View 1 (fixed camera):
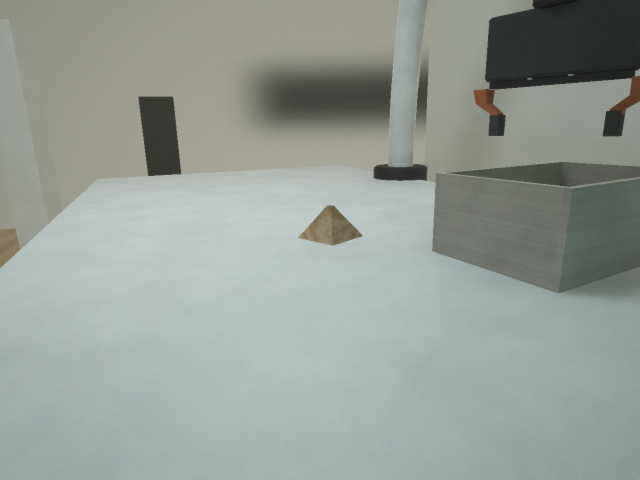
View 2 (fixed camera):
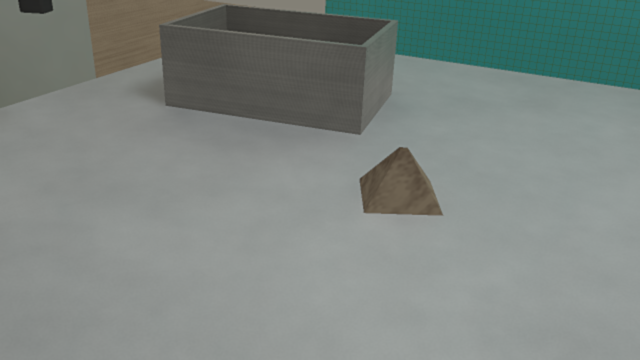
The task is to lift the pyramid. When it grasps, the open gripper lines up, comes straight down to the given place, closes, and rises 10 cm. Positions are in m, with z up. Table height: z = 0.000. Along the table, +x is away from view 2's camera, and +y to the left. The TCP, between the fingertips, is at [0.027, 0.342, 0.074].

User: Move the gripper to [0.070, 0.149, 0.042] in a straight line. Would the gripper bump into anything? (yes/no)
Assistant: yes
